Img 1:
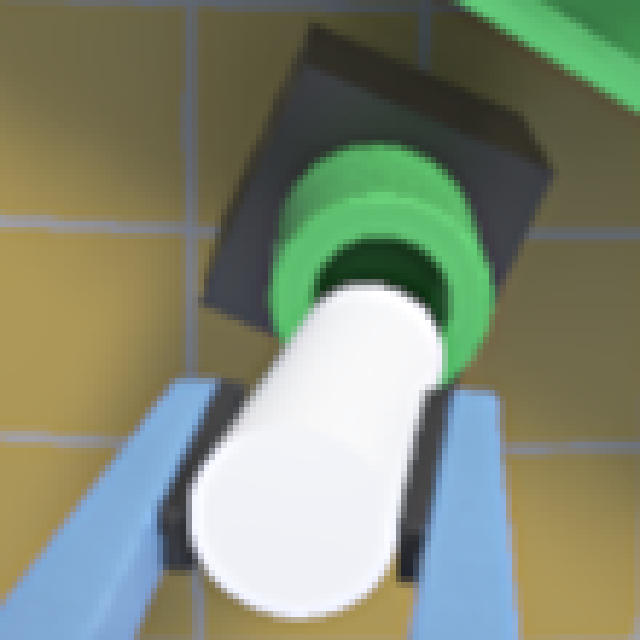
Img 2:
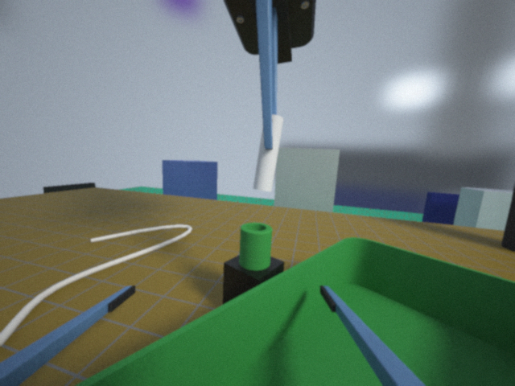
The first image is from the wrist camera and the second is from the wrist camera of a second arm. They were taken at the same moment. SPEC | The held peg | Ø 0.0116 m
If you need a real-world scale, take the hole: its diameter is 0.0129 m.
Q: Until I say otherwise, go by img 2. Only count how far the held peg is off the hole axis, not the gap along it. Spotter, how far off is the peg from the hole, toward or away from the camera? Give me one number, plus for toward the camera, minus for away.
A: -1.1 mm

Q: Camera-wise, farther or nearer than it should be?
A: Farther

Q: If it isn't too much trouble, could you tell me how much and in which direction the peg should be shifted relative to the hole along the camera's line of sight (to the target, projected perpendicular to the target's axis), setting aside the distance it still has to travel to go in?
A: 1.1 mm toward the camera

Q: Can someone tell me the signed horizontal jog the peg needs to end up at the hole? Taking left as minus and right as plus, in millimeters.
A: -2.3 mm

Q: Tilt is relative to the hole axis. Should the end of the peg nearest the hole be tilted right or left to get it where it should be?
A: right

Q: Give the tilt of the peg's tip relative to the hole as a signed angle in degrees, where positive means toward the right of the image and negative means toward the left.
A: -6°

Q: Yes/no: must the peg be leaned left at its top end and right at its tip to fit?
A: yes

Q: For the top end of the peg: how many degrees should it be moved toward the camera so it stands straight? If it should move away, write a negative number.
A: +5°
